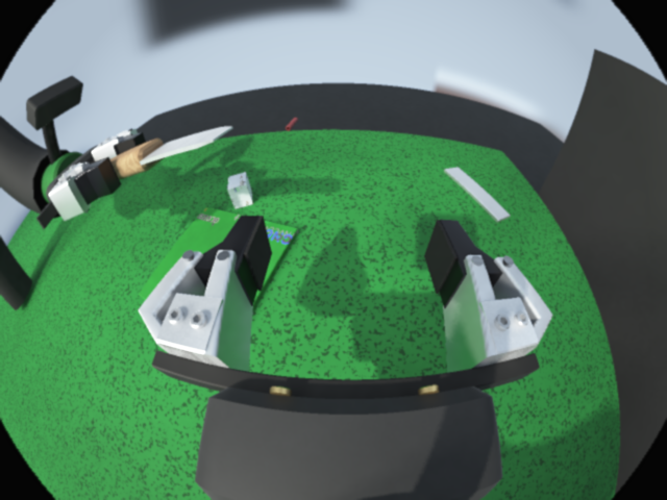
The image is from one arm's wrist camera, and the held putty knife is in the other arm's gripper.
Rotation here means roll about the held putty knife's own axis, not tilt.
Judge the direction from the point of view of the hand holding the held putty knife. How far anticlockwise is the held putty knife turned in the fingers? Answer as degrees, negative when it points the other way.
3
